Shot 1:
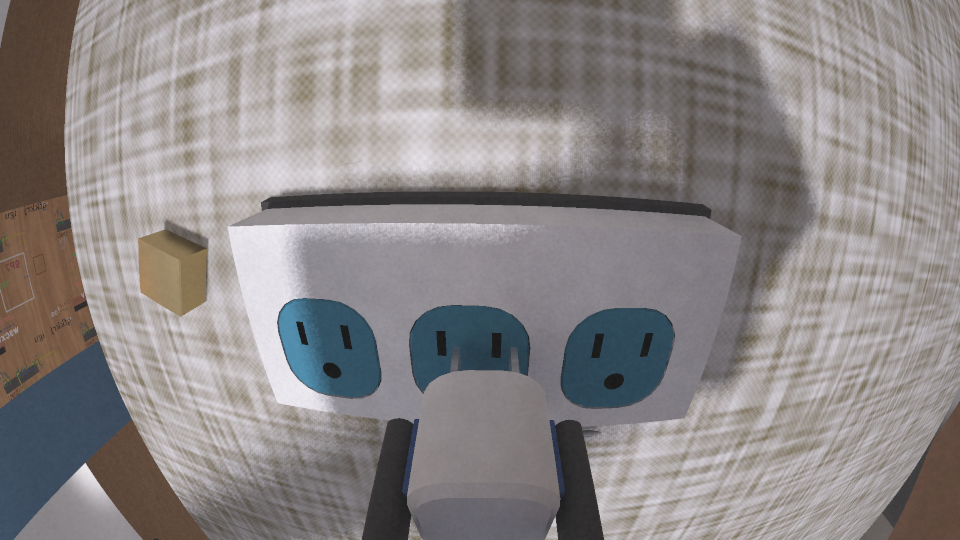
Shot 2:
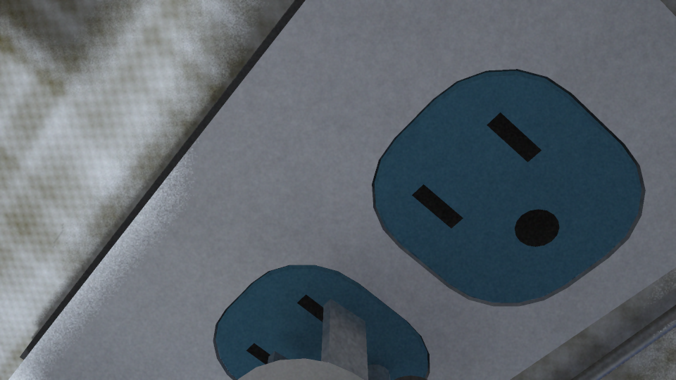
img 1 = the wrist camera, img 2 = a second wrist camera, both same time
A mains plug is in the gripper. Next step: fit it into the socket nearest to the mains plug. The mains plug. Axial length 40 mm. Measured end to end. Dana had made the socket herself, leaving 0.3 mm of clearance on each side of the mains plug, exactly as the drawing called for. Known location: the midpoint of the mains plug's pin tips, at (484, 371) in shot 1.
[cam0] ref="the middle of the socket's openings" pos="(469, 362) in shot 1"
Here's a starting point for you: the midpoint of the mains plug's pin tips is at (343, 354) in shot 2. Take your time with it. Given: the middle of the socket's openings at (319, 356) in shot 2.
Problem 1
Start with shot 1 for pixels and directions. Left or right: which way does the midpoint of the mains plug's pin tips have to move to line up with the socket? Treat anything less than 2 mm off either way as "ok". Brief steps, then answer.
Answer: Leading end at (484, 371), socket at (469, 362)
Gap along the axis ≈ 1.1 mm
Pushed straight in, it lands at (485, 368)
Its miss has a component of 16.4 px right
Scale that way ≈ 4.2 px/mm
Offset = 16.4 / 4.2 = 3.9 mm
Answer: left
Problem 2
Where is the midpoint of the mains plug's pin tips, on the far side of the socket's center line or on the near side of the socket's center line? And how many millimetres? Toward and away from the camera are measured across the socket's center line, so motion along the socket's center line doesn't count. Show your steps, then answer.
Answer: Shot 1: leading end at (484, 371), socket at (469, 362)
Shot 2: leading end at (343, 354), socket at (319, 356)
Let g be the gap along the axis, d the offset away from shot 1's camera, and s the offset to the right in shot 1
s ≈ 3.9 mm
In shot 1 it looks 1.7 mm out along the axis: 0.6 g + 0.8 d - 0.03 s = 1.7
In shot 2 it looks 3.3 mm across the axis (right is positive): 0.83 d + 0.56 s = 3.3
Solving: g = 1.2 mm, d = 1.3 mm
Answer: far side, 1.3 mm
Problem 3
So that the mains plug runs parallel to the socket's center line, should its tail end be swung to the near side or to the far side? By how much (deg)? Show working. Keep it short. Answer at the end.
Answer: If it were straight, the mains plug would be seen about 38° from end-on
It's seen about 45° from end-on
Its tail end leans 45 - 38 = 7° to the far side, so its leading end points to the near side
Answer: near side, 7 deg
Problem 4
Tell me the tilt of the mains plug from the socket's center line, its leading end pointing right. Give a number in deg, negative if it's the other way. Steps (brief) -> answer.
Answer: Leading end at (484, 371)
30 mm back along its center line: (483, 485)
If it were straight, that would be at (477, 474)
The difference has a component of 7.5 px right
At about 5.67 px/mm, that's 7.5 / 5.67 = 1.3 mm
Its tail end leans asin(1.3 / 30) = 2° that way, so its leading end points left
Answer: -2
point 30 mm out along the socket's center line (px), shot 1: (456, 462)
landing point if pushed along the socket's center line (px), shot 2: (344, 349)
